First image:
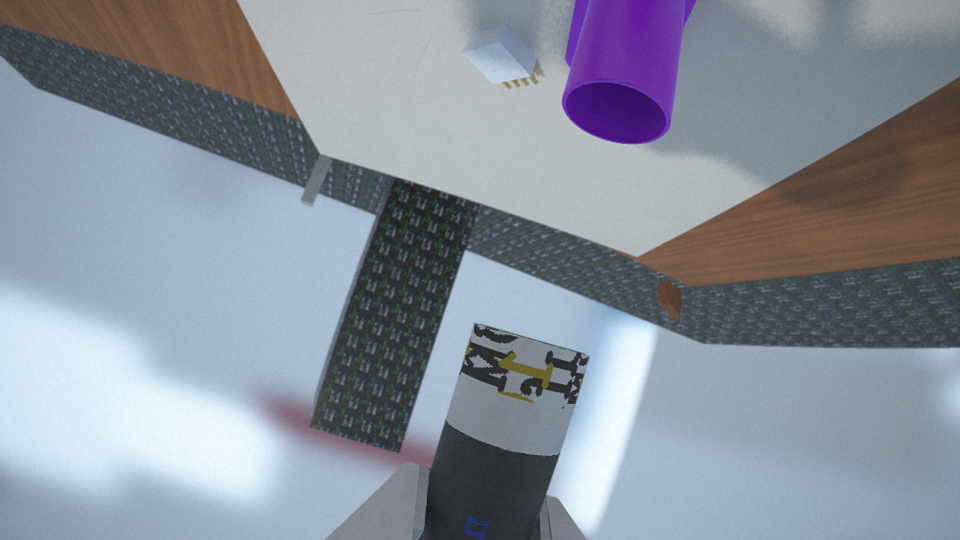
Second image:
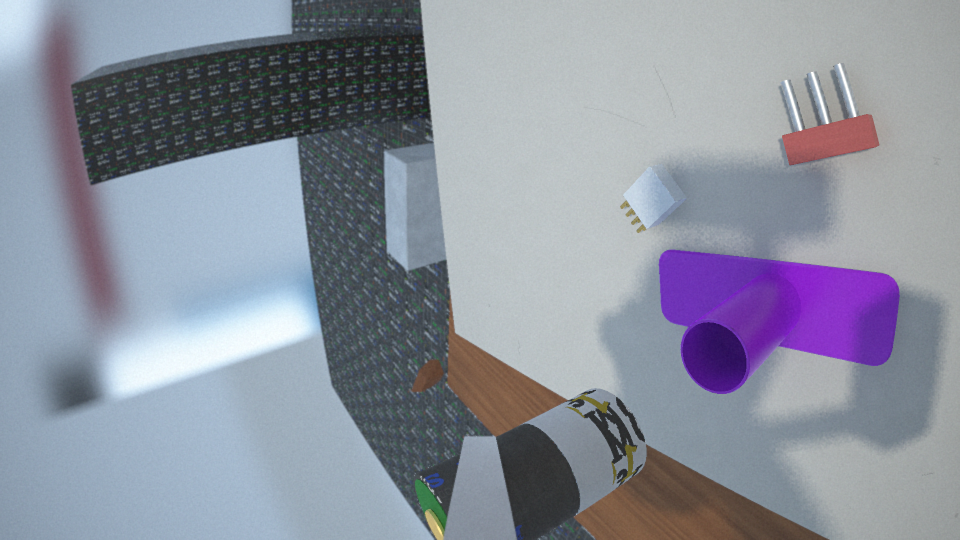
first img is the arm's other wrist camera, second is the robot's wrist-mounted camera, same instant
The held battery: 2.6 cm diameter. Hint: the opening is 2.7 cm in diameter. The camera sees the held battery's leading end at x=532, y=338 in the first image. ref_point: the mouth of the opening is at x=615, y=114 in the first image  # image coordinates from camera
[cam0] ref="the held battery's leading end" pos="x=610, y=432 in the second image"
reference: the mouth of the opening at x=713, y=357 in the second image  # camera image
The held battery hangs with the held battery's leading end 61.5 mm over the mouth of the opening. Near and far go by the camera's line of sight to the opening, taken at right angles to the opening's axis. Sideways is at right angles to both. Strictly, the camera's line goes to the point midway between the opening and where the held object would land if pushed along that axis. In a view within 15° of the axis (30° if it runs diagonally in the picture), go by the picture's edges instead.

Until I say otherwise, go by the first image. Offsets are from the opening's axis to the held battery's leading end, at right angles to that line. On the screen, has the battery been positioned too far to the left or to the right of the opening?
It has been positioned too far to the left.

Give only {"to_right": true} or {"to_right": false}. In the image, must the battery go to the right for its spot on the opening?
{"to_right": true}

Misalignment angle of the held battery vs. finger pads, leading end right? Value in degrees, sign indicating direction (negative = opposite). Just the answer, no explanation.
-2

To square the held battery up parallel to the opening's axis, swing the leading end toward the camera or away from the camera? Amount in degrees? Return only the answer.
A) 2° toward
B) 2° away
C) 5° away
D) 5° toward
C

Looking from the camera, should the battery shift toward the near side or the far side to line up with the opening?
Far side

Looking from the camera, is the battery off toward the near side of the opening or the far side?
Near side

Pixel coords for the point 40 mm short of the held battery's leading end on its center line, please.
x=479, y=507

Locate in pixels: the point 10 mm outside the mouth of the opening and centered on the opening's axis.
x=608, y=146

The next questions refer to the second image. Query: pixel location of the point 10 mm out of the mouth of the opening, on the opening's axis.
x=699, y=369

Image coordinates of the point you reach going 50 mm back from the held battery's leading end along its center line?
x=439, y=526

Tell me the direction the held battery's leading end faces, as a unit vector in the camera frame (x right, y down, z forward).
[0.85, -0.27, 0.45]

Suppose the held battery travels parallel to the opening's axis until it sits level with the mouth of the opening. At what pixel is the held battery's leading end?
x=722, y=345

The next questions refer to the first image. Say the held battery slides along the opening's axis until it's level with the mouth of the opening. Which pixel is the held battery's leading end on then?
x=596, y=101
